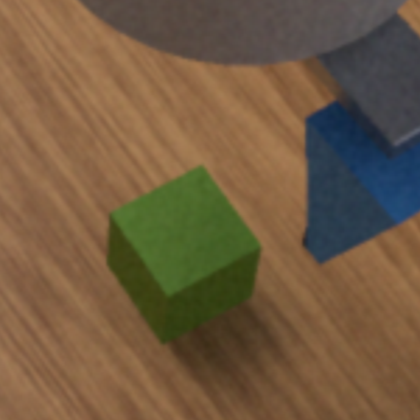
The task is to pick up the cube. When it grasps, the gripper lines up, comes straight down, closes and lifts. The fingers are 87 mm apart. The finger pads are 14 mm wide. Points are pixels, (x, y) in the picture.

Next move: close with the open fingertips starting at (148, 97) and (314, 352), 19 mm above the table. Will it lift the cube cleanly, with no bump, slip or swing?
Yes
